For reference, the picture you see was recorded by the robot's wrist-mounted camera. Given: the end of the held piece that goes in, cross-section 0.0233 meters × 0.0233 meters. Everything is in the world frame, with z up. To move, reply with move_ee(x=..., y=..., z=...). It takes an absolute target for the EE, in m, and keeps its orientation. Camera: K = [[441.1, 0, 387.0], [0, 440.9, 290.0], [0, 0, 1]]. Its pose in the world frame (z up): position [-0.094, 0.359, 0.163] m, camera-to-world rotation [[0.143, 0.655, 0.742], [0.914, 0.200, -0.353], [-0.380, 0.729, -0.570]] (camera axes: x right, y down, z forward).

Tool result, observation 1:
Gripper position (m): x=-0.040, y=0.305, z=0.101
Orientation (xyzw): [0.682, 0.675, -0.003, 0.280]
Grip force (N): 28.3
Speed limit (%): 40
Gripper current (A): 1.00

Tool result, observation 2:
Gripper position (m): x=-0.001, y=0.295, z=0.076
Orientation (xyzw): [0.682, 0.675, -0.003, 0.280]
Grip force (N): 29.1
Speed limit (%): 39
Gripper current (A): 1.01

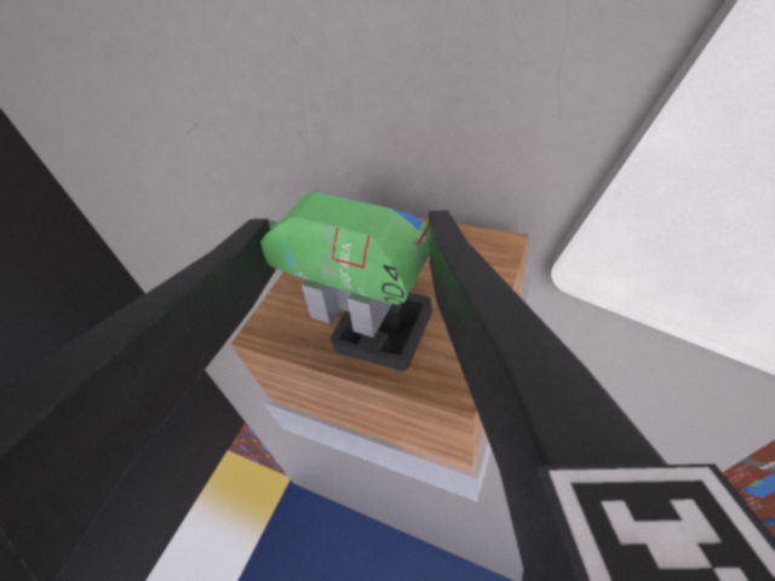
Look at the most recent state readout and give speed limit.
39%
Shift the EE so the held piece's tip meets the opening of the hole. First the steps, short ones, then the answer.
Now at x=-0.001, y=0.295, z=0.076
Move by x=0.009, y=0.007, z=-0.002
x: -0.001 + 0.009 = 0.008
y: 0.295 + 0.007 = 0.302
z: 0.076 - 0.002 = 0.074
Answer: move_ee(x=0.008, y=0.302, z=0.074)
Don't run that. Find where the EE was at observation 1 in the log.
x=-0.040, y=0.305, z=0.101
